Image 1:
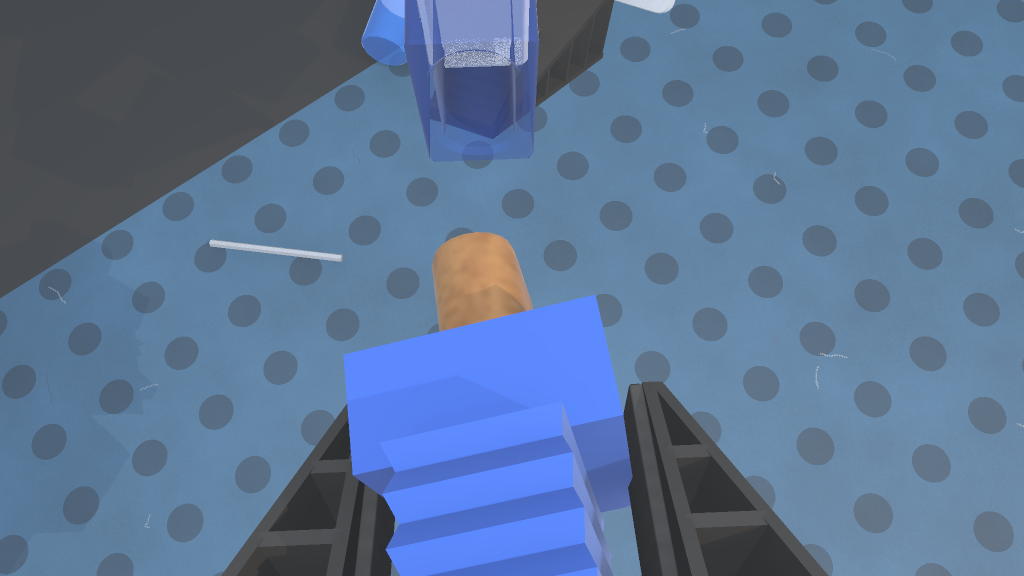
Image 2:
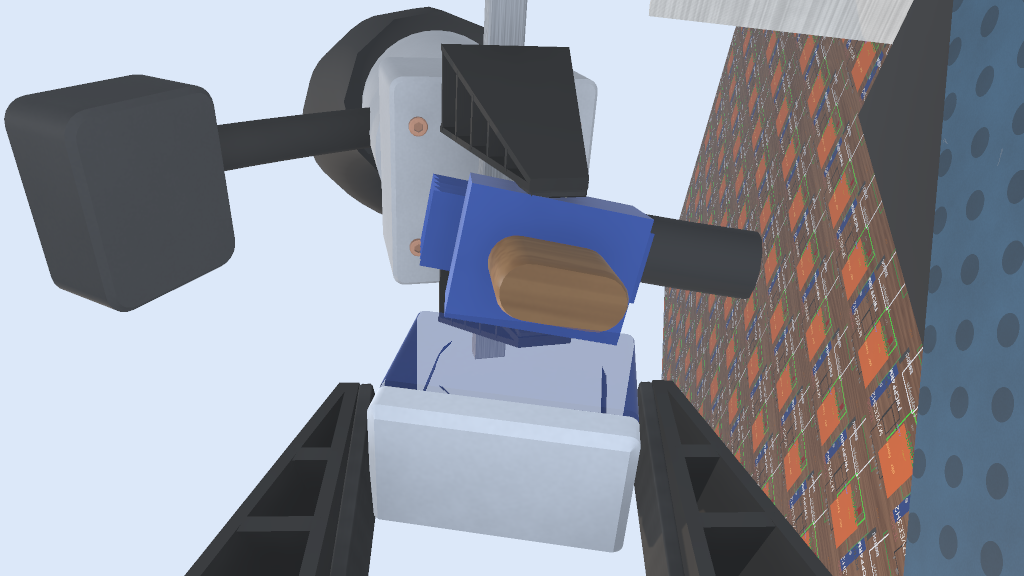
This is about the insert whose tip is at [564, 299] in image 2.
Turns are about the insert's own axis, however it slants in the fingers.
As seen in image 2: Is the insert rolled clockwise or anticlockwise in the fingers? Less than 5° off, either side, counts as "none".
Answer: clockwise
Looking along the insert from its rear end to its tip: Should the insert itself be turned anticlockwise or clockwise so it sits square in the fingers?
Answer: clockwise
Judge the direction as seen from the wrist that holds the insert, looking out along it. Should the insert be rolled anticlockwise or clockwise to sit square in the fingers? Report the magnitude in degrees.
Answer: clockwise, 10°
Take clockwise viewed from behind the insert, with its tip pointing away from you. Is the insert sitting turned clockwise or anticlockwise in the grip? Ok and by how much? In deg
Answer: anticlockwise, 10°
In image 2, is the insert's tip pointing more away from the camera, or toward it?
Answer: toward
